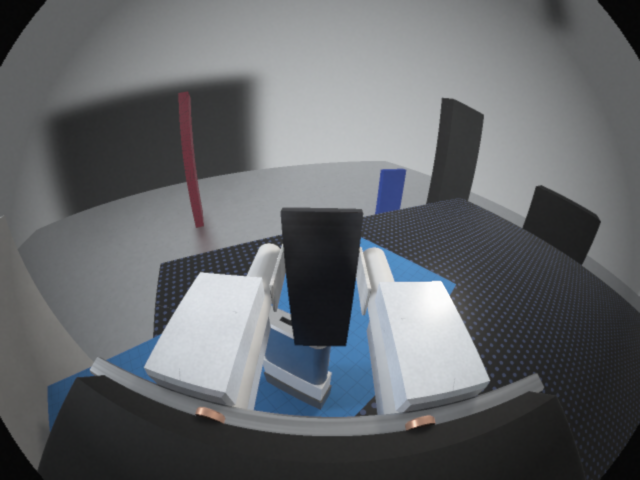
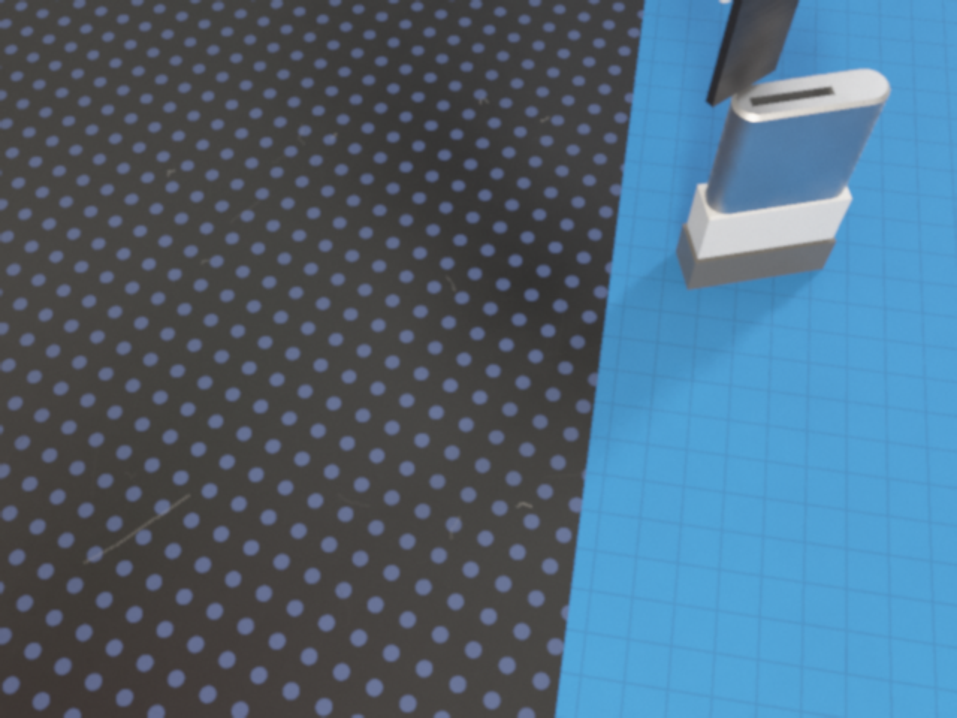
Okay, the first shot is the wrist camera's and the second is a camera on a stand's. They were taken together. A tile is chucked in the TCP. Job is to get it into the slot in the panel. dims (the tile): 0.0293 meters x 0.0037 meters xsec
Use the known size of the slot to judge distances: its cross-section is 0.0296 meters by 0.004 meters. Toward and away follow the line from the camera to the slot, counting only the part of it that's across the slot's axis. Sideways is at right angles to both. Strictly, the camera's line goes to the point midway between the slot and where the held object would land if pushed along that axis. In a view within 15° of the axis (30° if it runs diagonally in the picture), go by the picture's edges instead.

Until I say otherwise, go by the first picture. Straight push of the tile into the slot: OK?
Not yet. Twist the tile 26° clockwise, as seen from its back end. Move the tile 11.7 mm left and 13.7 mm away from the camera. Then slide it straight in.
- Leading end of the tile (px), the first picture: x=320, y=343
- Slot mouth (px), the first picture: x=300, y=327
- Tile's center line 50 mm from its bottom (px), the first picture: x=321, y=277
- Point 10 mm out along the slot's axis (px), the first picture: x=299, y=317
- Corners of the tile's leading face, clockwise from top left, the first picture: x=295, y=340, x=345, y=341, x=346, y=346, x=294, y=345
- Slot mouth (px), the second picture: x=792, y=96
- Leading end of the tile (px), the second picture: x=740, y=86
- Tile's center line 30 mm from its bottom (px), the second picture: x=760, y=20
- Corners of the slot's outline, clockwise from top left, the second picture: x=748, y=97, x=831, y=85, x=835, y=94, x=752, y=106
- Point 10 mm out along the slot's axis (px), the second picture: x=799, y=75
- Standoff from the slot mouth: 1.8 mm
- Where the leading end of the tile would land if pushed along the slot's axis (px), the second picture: x=739, y=89
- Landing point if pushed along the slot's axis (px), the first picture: x=320, y=345
